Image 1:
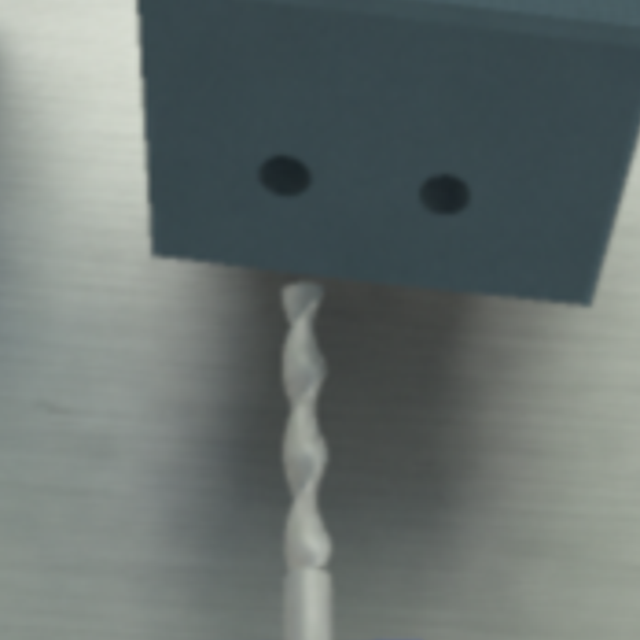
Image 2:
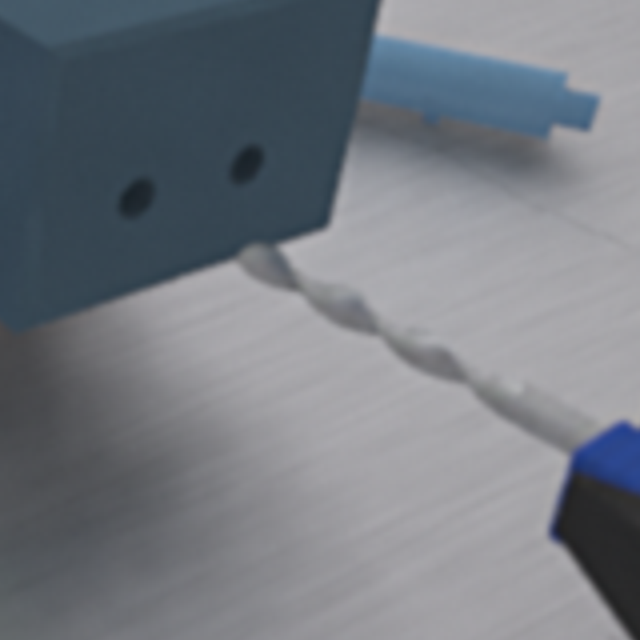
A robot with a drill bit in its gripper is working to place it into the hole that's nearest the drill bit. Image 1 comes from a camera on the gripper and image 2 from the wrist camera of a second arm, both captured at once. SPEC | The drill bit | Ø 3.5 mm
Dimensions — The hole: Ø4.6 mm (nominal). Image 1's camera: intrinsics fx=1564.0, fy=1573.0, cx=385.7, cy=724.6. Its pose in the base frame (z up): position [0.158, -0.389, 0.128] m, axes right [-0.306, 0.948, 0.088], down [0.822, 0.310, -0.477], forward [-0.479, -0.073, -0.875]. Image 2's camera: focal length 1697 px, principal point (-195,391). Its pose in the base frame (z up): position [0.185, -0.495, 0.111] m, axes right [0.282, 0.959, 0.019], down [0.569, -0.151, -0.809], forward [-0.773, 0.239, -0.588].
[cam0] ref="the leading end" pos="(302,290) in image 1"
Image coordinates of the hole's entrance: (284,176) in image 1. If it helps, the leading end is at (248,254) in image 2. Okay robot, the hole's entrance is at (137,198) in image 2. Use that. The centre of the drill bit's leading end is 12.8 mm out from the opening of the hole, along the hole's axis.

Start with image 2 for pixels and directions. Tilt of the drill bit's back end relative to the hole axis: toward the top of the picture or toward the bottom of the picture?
Up
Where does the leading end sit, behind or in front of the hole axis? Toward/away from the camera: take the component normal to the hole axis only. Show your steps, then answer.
Image 2: leading end at (248,254), hole at (137,198)
Image 1: leading end at (302,290), hole at (284,176)
Let g be the gap along the axis, d the offset away from image 2's camera, and s the offset downward in image 2
s ≈ -1.5 mm
In image 2 it looks 11.3 mm out along the axis: 0.77 g + 0.63 d = 11.3
In image 1 it looks 2.8 mm across the axis (right is positive): 0.83 d - 0.56 s = 2.8
Solving: g = 12.7 mm, d = 2.4 mm
Answer: Behind
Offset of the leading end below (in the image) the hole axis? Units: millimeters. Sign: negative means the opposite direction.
-1.5
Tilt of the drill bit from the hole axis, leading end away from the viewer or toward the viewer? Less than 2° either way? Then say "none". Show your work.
Leading end at (248,254)
30 mm back along its center line: (531,410)
If it were straight, that would be at (505,425)
The difference has a component of 13.1 px away from the viewer
At about 5.67 px/mm, that's 13.1 / 5.67 = 2.3 mm
Its back end leans asin(2.3 / 30) = 4° that way, so its leading end points toward the viewer
Answer: Toward
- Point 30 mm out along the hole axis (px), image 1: (247,447)
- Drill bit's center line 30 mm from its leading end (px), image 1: (308,589)
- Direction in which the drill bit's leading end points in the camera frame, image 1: [-0.04, -0.87, 0.48]
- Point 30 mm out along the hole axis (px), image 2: (364,352)
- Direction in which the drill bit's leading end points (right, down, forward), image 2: [-0.60, -0.47, 0.65]
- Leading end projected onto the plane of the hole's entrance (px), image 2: (158,194)
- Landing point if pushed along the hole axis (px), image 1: (316,182)
